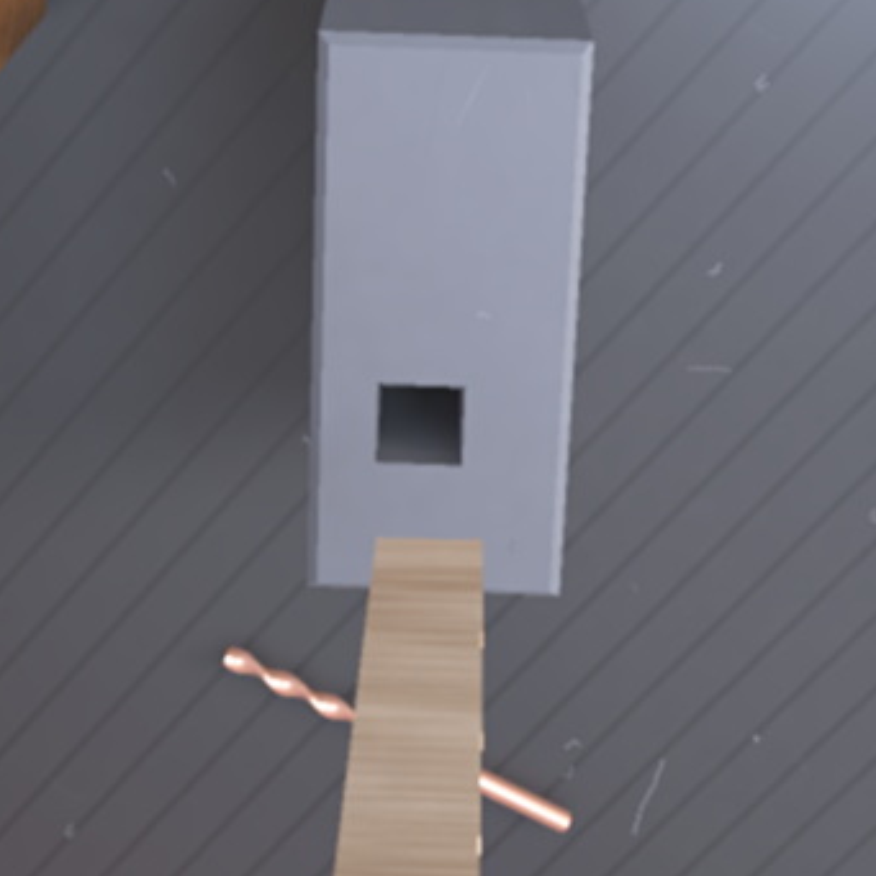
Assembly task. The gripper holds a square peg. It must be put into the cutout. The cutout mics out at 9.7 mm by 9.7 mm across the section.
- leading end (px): (429, 585)
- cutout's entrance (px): (419, 424)
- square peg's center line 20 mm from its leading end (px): (420, 729)
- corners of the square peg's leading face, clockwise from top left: (376, 535), (483, 538), (482, 633), (377, 630)
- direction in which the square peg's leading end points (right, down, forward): [0.05, -0.23, 0.97]
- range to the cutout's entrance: 19.8 cm
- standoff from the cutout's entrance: 38.5 mm
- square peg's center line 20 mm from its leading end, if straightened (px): (428, 734)
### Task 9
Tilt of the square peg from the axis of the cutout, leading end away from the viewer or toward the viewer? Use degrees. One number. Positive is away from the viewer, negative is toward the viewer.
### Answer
1
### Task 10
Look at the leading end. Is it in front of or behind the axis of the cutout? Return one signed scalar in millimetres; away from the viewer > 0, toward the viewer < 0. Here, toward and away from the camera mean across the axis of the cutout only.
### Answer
-5.2
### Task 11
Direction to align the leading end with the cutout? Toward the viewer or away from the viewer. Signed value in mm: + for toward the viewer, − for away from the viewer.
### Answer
-5.2
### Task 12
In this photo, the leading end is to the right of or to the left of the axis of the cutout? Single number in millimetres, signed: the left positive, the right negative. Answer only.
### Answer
-1.3
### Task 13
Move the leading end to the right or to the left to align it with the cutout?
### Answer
left
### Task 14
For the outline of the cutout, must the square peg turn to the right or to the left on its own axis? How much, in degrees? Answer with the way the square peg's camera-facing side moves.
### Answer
2° right
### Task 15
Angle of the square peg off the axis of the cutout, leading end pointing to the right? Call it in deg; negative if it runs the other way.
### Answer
2
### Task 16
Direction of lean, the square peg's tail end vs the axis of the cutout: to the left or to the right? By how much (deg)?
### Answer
2° left
